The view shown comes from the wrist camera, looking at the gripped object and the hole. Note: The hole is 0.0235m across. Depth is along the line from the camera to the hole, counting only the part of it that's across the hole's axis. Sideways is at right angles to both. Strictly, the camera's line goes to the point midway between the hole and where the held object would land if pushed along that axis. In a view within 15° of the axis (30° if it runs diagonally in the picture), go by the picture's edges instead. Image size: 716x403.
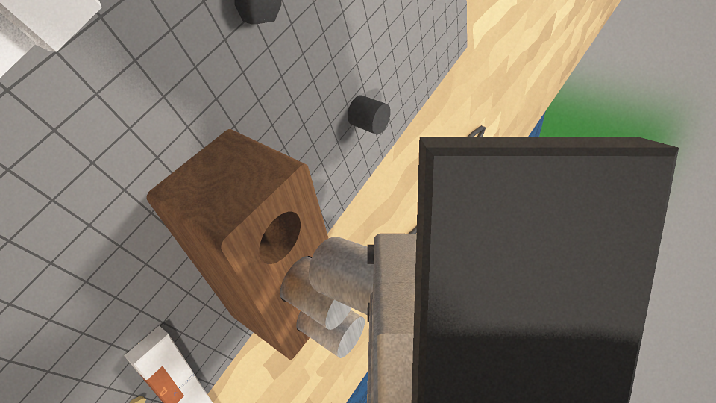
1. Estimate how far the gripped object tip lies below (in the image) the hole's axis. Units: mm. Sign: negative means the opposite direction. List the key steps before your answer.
Tip at (330, 264), hole at (280, 238)
Gap along the axis ≈ 25.3 mm
Pushed straight in, it lands at (282, 236)
Its miss has a component of 2.0 px up in the image
Scale that way ≈ 2.5 px/mm
Offset = 2.0 / 2.5 = 0.8 mm
Final answer: -0.8

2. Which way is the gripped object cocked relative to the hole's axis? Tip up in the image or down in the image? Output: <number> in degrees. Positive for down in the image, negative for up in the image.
+6

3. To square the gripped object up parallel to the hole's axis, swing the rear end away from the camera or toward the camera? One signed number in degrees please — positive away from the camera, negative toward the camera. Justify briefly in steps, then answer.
If it were straight, the gripped object would be seen about 64° from end-on
It's seen about 49° from end-on
Its rear end leans 64 - 49 = 15° toward the camera, so its tip points away from the camera
Final answer: +15

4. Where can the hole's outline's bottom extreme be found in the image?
(265, 263)

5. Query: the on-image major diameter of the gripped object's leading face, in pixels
59 px

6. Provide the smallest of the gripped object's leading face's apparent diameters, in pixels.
38 px

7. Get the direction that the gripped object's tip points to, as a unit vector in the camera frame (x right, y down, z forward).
[-0.75, -0.18, 0.64]

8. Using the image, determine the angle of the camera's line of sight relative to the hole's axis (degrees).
56°

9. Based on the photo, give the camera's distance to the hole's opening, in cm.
18.3 cm

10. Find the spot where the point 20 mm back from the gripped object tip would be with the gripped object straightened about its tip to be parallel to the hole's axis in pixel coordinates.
(373, 289)

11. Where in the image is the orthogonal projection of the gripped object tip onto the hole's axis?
(329, 266)
